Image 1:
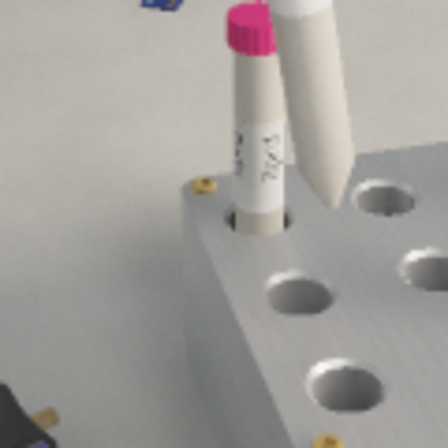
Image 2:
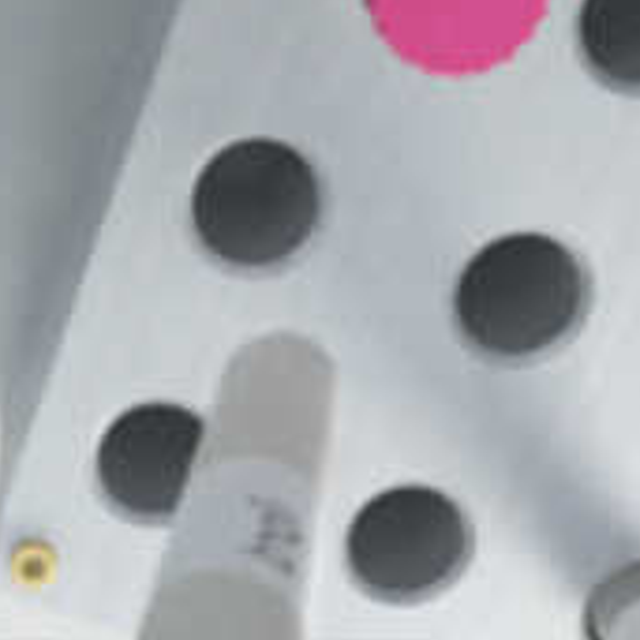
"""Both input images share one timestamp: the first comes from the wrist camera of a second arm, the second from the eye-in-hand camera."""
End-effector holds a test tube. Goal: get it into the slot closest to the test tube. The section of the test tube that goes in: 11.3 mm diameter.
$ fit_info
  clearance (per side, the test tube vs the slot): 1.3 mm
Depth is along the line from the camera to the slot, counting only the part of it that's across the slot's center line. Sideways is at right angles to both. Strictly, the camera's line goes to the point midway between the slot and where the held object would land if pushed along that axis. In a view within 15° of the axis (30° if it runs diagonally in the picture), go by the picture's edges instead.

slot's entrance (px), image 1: (299, 292)
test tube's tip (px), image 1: (331, 204)
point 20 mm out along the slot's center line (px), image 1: (300, 213)
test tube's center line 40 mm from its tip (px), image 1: (304, 27)
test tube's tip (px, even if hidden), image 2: (287, 360)
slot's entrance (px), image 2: (256, 205)
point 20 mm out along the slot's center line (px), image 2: (274, 255)
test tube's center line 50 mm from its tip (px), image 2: (245, 549)
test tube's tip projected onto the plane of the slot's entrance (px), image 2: (263, 284)
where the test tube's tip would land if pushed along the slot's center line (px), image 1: (328, 311)
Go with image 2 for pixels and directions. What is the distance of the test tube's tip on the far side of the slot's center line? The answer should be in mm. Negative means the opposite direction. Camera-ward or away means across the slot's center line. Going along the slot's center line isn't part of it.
8.5
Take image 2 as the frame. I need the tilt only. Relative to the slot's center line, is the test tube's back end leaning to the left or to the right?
left
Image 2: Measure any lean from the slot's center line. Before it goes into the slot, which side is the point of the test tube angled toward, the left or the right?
It's angled toward the right.
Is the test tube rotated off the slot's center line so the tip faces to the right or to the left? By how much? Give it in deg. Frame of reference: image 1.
right, 9 deg
